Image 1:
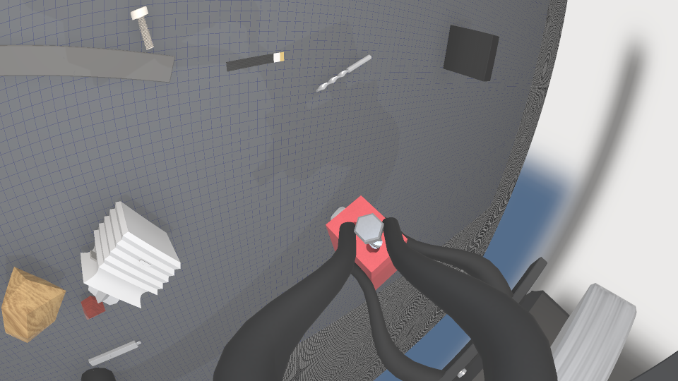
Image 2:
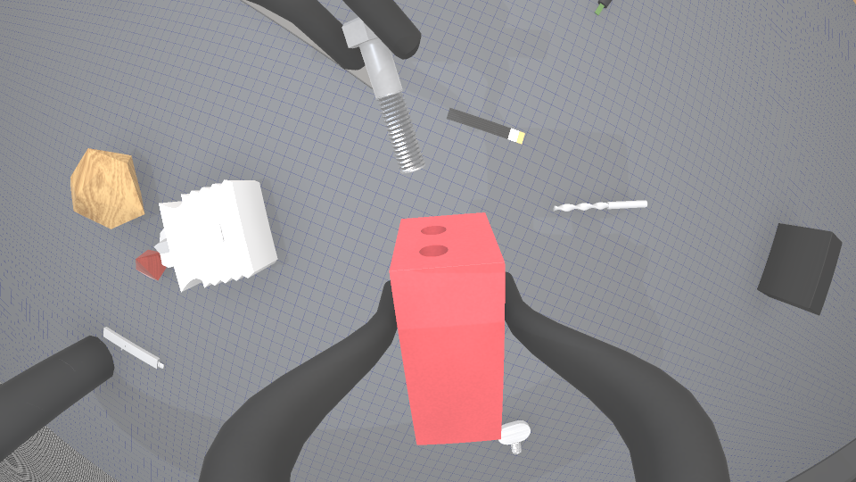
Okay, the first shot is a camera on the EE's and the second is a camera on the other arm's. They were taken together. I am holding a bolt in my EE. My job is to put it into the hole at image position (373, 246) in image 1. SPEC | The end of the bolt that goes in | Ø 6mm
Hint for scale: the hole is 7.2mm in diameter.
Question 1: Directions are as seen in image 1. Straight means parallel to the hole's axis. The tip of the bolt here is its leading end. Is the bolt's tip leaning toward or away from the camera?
It's leaning away from the camera.

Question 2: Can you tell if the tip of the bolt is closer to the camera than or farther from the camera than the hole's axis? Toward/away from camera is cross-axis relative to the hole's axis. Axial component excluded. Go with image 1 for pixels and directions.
closer

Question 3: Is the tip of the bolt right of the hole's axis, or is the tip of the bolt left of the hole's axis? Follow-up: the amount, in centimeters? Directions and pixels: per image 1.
0.13 cm right

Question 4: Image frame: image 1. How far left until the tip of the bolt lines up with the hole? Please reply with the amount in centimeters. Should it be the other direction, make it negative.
0.13

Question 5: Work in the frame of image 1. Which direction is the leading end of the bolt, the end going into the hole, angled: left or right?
right
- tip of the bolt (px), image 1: (375, 242)
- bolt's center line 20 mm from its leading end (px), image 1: (372, 234)
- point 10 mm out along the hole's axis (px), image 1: (373, 240)
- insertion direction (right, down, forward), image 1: [0.10, 0.49, 0.87]
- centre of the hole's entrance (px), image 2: (433, 250)
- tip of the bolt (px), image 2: (412, 168)
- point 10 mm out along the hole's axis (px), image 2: (430, 212)
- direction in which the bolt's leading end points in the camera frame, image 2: [0.28, 0.86, 0.43]
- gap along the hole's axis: 2.17 cm
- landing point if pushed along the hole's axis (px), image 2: (422, 259)
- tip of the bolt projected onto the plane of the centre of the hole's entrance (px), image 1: (375, 256)

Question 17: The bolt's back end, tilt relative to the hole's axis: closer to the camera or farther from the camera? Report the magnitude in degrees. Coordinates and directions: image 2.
4 deg closer

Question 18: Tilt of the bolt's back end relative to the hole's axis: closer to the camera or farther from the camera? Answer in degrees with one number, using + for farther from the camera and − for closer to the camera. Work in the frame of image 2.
-4
